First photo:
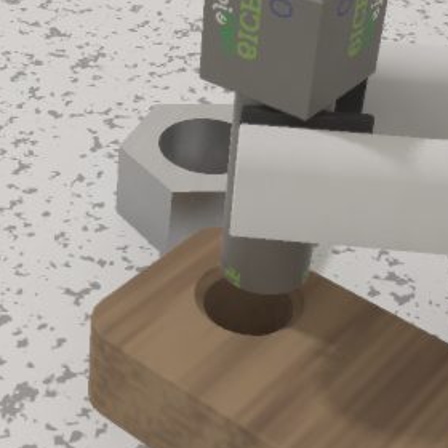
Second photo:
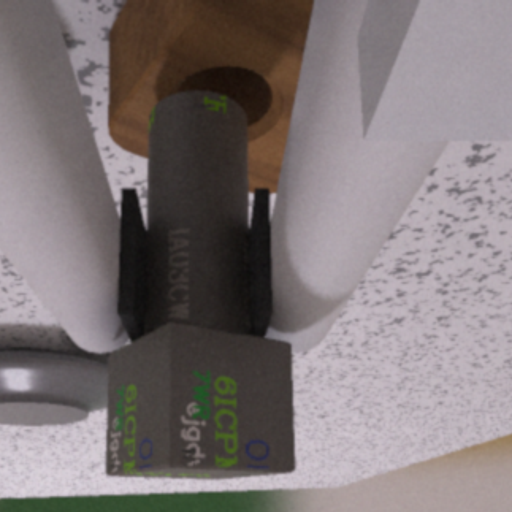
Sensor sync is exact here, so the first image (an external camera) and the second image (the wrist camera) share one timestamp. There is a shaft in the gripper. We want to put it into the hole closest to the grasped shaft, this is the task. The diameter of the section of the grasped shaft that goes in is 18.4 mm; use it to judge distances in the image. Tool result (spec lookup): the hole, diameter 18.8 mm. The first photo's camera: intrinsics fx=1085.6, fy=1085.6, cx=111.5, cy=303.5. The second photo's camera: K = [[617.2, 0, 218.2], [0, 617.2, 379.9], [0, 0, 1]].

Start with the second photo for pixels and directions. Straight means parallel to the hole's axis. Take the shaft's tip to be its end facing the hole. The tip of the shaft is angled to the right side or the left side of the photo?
It is angled to the right side.
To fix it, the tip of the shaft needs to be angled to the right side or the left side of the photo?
It needs to be angled to the left side.
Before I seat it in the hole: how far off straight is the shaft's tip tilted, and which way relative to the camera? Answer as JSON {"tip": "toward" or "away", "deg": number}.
{"tip": "toward", "deg": 2}
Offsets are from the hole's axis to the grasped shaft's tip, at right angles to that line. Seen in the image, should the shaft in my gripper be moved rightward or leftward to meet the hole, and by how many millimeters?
Rightward, 5.0 mm
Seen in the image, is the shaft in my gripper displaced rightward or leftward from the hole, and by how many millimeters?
Leftward, 5.0 mm
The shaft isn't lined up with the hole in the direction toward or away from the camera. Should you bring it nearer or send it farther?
Farther
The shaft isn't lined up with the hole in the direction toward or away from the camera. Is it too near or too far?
Too near
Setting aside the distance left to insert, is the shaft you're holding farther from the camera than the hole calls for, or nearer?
Nearer
